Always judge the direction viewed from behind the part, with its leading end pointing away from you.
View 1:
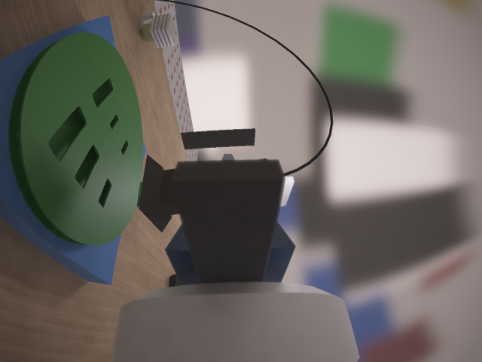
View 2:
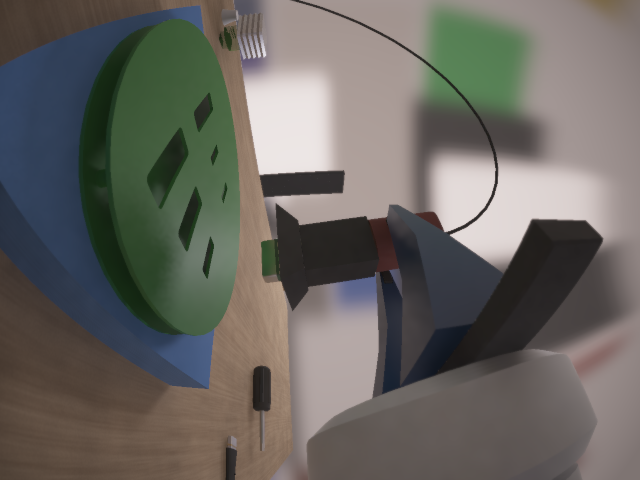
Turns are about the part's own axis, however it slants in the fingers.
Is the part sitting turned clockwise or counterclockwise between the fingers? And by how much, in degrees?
17 degrees counterclockwise
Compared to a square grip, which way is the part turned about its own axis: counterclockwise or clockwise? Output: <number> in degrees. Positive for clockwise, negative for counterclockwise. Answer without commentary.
-17
